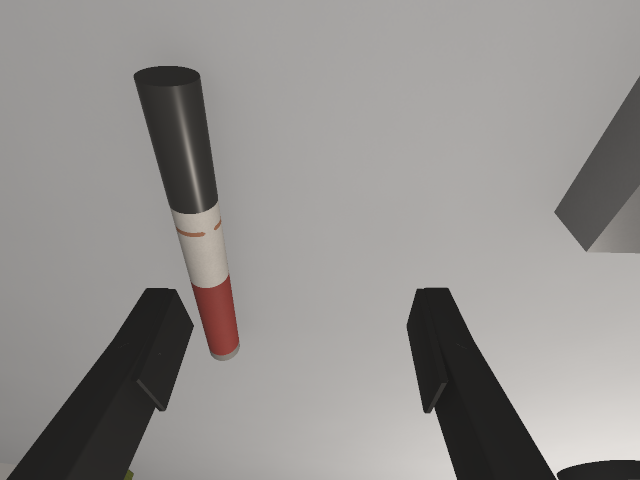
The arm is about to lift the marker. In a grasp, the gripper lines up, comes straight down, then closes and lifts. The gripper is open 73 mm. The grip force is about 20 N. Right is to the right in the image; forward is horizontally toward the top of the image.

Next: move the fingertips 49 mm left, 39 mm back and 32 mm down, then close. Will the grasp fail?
No

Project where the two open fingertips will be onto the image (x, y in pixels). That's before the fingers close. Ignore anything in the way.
(125, 299) and (278, 299)

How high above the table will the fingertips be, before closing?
5 mm

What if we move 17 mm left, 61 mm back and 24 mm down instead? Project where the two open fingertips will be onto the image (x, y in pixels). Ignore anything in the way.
(199, 339) and (344, 340)

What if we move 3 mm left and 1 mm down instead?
(176, 305) and (399, 305)

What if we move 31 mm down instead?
(210, 243) and (396, 242)

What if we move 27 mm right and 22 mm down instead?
(276, 259) and (473, 258)
